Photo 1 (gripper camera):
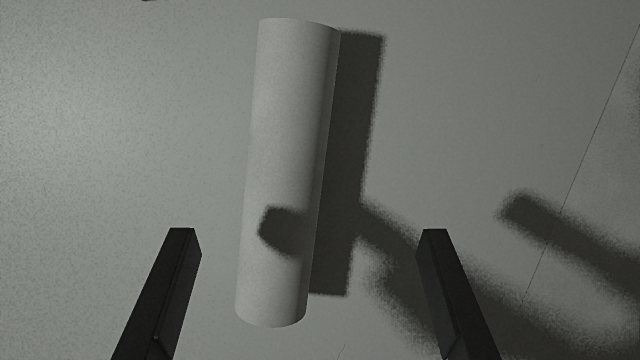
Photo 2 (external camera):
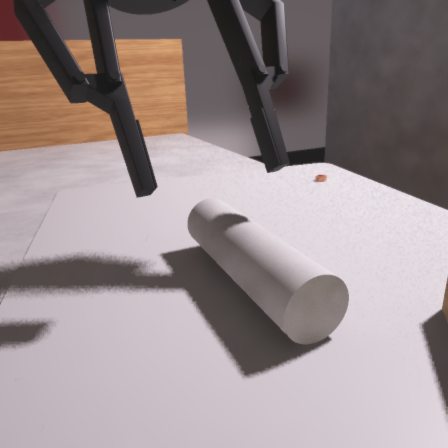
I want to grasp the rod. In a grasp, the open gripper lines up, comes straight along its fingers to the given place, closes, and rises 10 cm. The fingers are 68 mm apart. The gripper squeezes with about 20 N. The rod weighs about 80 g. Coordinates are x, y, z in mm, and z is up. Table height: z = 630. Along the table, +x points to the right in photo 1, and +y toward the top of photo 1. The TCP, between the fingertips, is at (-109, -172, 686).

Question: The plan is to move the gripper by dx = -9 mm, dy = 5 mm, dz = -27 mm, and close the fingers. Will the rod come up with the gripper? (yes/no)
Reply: no

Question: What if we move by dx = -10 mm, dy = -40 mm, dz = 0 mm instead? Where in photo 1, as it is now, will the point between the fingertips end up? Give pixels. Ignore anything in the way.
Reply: (280, 357)

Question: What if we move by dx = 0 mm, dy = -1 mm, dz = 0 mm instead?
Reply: (310, 244)
